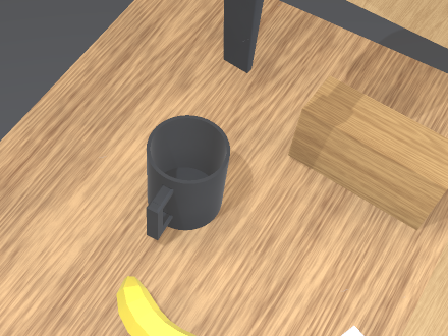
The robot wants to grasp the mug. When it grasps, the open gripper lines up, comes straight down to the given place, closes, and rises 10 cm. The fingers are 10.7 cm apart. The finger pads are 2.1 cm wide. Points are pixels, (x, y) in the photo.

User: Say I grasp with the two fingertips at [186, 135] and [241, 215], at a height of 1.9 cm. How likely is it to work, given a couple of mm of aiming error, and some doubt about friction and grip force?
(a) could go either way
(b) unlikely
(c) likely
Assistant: a
